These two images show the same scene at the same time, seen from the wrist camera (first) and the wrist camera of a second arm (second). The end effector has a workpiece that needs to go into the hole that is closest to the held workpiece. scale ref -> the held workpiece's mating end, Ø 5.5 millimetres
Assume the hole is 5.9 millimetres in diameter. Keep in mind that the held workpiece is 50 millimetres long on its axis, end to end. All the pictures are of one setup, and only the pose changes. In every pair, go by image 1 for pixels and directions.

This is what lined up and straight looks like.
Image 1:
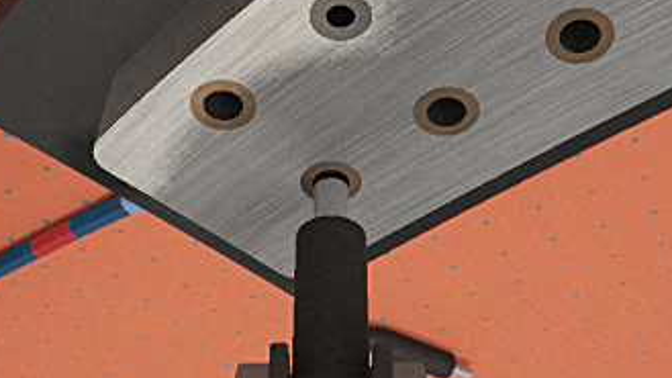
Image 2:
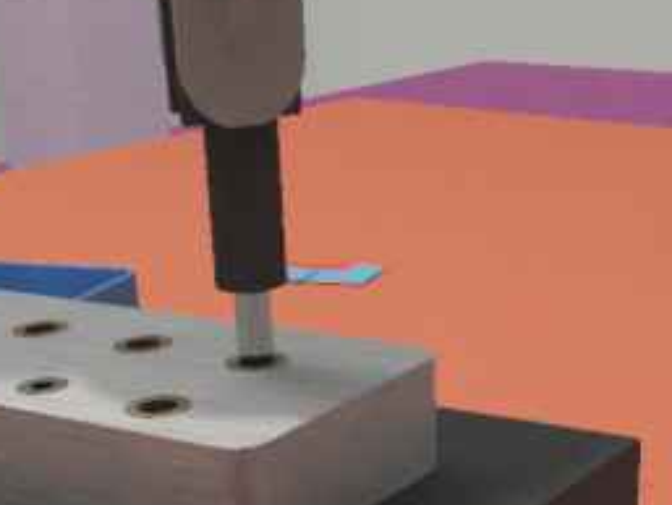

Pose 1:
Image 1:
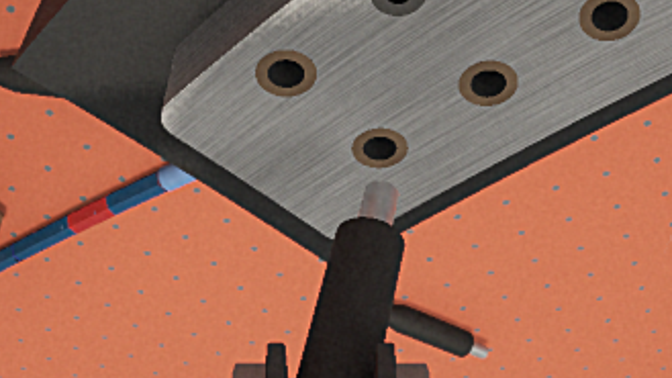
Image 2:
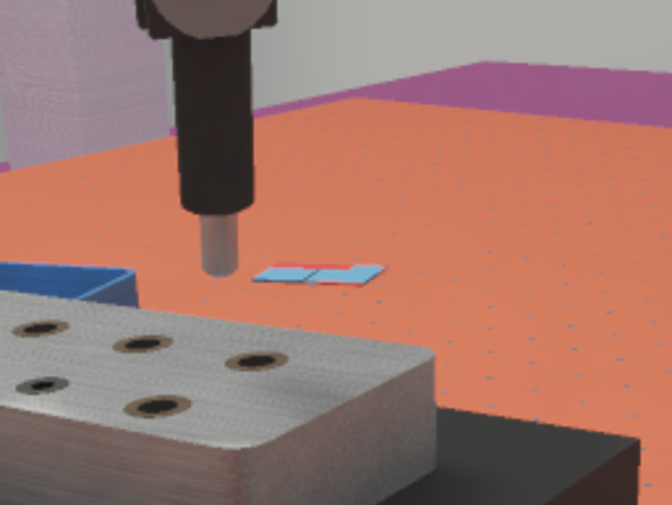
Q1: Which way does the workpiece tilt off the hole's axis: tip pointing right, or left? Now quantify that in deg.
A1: Right, 12 degrees
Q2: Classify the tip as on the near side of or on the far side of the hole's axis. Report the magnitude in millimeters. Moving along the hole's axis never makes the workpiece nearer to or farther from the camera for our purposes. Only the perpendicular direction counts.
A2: Near side, 4.5 mm
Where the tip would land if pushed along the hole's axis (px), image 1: (379, 129)
